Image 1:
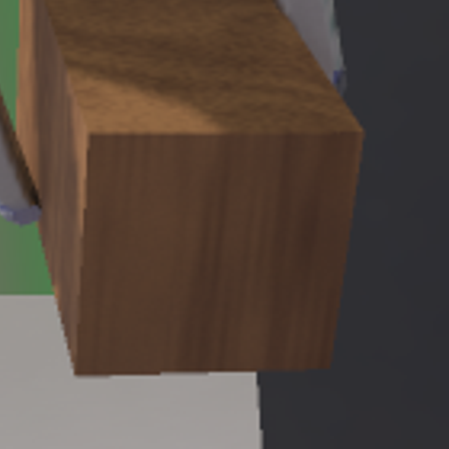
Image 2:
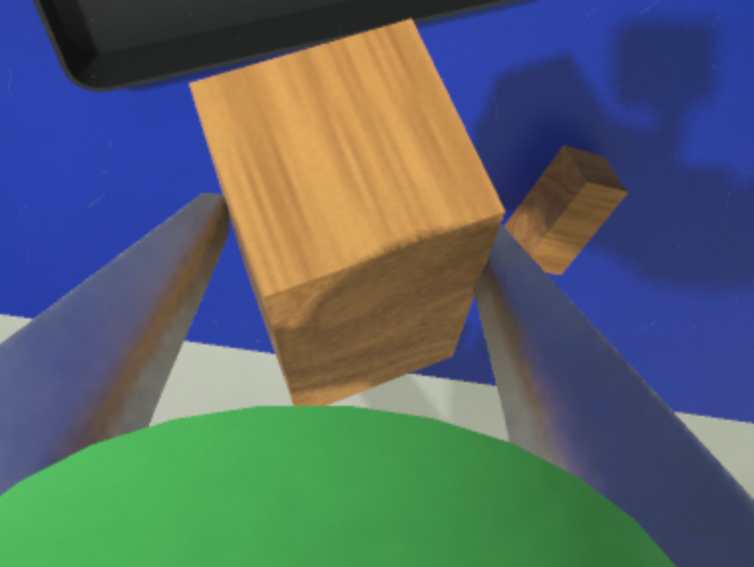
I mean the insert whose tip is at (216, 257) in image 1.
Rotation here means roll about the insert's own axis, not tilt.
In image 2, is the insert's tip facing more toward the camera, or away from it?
Away

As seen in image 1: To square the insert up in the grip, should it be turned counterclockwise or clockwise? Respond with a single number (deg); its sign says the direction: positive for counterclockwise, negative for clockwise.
25

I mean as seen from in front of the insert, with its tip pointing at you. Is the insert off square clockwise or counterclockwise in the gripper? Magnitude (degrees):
Clockwise, 25 deg

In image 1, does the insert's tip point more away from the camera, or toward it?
Toward

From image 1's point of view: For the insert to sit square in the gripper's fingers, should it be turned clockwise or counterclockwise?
Counterclockwise
